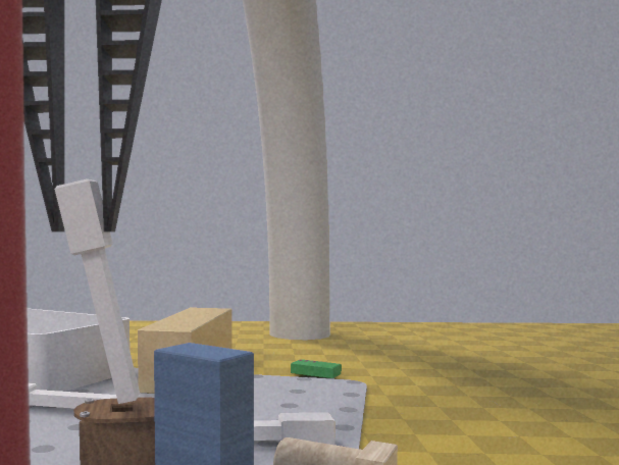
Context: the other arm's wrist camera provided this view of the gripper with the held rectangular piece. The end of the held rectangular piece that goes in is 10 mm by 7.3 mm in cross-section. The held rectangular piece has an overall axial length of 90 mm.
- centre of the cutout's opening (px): (122, 407)
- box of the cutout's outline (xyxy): [111, 403, 133, 411]
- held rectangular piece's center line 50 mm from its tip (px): (100, 280)
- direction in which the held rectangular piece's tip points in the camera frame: [0.22, 0.97, 0.11]
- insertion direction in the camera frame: [0.00, 1.00, 0.07]
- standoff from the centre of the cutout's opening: 0.0046 m
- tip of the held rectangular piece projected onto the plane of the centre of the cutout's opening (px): (129, 409)

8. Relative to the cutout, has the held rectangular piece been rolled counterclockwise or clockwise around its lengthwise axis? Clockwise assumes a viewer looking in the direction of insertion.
clockwise

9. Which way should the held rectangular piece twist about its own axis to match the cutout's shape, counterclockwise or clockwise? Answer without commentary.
counterclockwise

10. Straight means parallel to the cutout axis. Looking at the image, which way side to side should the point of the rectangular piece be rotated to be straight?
Left

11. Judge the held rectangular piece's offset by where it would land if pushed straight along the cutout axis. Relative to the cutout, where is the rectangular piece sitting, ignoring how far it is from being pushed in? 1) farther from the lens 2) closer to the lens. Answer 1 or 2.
2

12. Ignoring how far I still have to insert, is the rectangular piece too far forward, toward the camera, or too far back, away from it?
It's too far forward.
